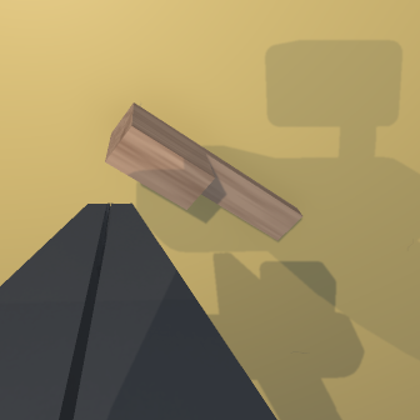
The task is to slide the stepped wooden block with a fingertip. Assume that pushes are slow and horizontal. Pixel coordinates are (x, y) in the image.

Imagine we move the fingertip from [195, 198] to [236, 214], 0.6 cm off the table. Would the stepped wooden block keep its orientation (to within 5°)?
Yes
